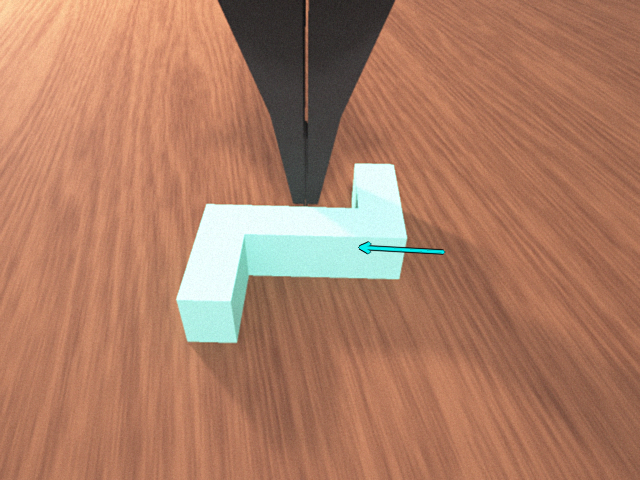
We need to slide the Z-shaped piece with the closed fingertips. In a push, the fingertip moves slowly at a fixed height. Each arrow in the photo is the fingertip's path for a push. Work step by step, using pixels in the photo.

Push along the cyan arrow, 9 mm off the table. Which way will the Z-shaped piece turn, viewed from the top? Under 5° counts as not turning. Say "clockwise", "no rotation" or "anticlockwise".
Center of mass: (303, 241)
Path: (442, 251) to (360, 247)
Looking along the push, its line passes 1 mm right of the center of mass.
That leaves almost no lever to turn it.
Answer: no rotation
